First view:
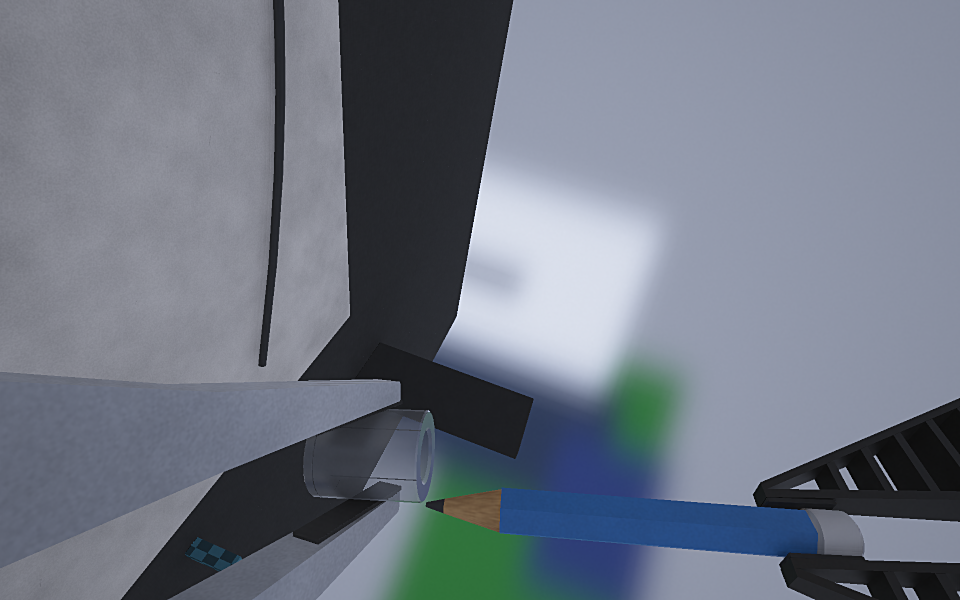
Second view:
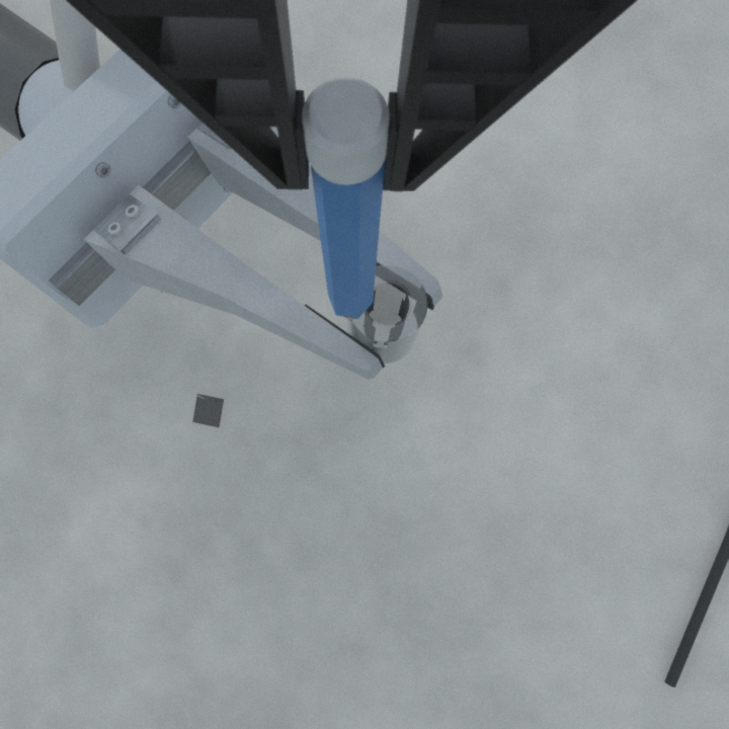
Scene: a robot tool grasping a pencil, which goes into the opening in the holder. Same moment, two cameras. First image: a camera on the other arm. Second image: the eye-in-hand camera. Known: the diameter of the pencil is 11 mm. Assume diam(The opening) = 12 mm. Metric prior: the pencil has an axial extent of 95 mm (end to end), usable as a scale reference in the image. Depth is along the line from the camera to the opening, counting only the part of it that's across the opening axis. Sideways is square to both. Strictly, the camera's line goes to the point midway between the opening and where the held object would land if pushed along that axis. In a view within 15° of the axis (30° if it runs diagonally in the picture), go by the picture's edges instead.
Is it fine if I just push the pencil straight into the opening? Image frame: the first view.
Not yet. Move the pencil 1.12 cm toward the top of the picture. Then push it straight in.
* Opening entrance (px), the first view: (426, 455)
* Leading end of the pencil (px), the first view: (426, 504)
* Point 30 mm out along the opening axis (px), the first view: (547, 461)
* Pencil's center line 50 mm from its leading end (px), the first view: (640, 521)
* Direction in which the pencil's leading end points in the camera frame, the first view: [-0.99, -0.04, 0.10]
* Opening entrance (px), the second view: (387, 302)
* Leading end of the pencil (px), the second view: (350, 318)
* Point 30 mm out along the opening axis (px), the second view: (395, 260)
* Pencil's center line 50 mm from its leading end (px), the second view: (349, 248)
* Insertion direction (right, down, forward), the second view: [-0.02, 0.22, 0.97]
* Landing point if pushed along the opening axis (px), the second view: (350, 319)
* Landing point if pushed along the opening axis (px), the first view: (422, 504)
